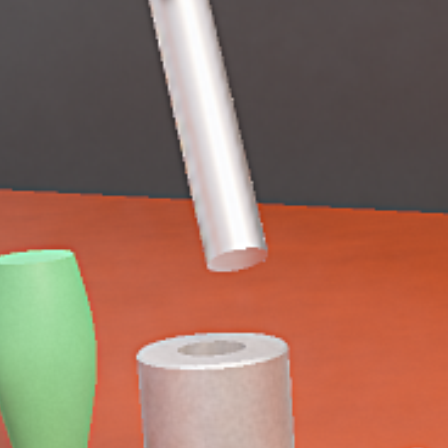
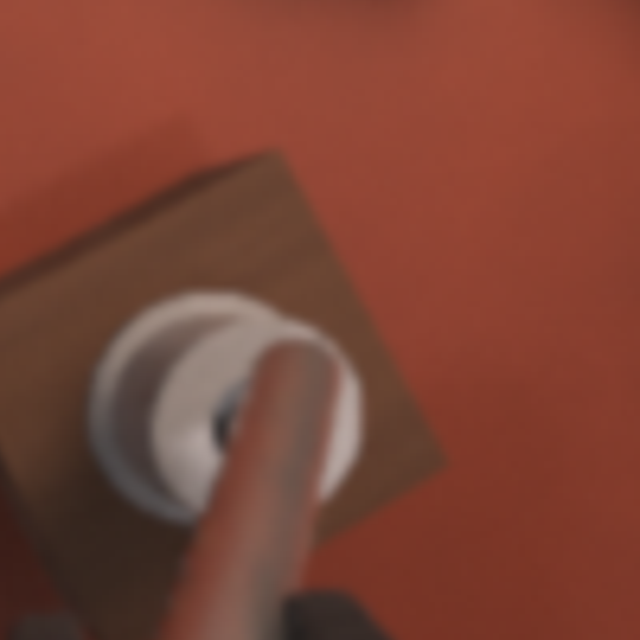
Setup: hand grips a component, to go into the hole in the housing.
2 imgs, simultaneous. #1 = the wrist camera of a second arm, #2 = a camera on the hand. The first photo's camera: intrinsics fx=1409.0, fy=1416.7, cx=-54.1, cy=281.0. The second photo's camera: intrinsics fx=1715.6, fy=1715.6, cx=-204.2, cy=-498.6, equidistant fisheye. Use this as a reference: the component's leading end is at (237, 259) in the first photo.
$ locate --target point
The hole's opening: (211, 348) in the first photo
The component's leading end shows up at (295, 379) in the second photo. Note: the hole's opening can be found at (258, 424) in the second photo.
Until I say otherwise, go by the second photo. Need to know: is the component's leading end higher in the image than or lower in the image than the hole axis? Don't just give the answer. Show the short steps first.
Tip at (295, 379), hole at (258, 424)
Gap along the axis ≈ 11.7 mm
Pushed straight in, it lands at (259, 372)
Its miss has a component of 50.3 px toward the top of the picture
Scale that way ≈ 11.13 px/mm
Offset = 50.3 / 11.13 = 4.5 mm
Answer: higher
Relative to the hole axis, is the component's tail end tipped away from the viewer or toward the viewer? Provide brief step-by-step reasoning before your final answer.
Tip at (295, 379)
30 mm back along its center line: (246, 559)
If it were straight, that would be at (421, 401)
The difference has a component of 101.3 px toward the viewer
At about 14.17 px/mm, that's 101.3 / 14.17 = 7.1 mm
Its tail end leans asin(7.1 / 30) = 14° that way, so its tip points away from the viewer
Answer: toward
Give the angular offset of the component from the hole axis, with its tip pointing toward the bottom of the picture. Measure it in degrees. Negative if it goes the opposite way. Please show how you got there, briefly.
Tip at (295, 379)
30 mm back along its center line: (246, 559)
If it were straight, that would be at (421, 401)
The difference has a component of 195.8 px toward the bottom of the picture
At about 14.9 px/mm, that's 195.8 / 14.9 = 13.1 mm
Its tail end leans asin(13.1 / 30) = 26° that way, so its tip points toward the top of the picture
Answer: -26
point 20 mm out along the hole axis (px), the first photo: (199, 195)
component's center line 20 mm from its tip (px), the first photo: (205, 120)
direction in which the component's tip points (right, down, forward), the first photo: [0.14, 0.93, -0.35]
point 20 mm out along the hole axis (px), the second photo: (324, 443)
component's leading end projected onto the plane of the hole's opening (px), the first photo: (244, 350)
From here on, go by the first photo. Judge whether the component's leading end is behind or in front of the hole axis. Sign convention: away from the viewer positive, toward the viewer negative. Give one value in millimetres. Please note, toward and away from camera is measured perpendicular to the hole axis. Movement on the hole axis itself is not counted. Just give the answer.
-2.3
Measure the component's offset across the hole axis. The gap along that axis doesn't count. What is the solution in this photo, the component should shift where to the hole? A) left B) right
A
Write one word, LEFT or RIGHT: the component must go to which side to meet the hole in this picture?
LEFT
